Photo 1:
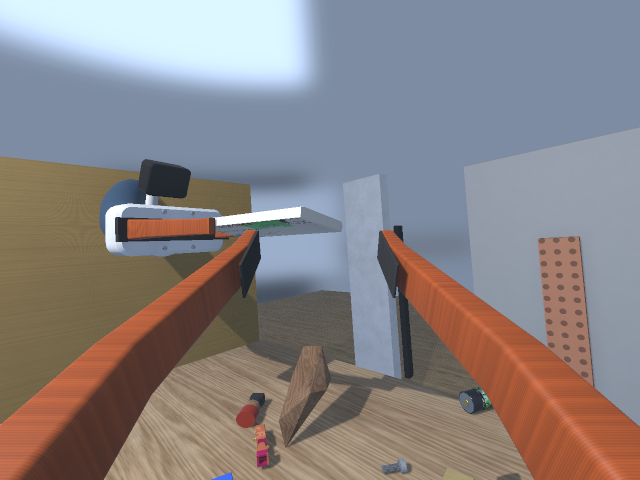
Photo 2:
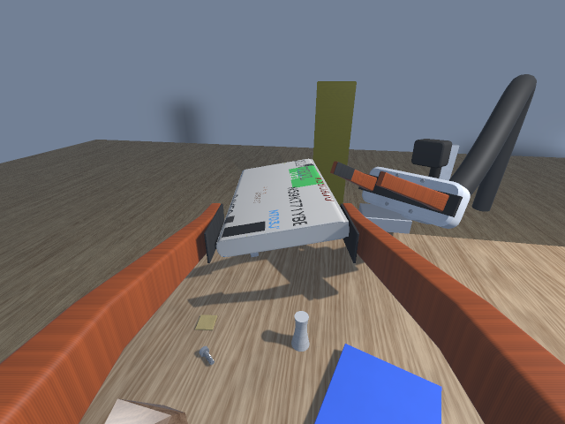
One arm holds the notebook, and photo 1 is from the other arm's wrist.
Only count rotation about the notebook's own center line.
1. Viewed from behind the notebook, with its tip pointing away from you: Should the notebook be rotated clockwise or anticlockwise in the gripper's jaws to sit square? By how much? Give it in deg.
9° clockwise
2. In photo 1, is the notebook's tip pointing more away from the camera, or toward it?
Toward
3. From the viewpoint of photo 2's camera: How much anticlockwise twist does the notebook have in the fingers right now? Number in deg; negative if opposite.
9
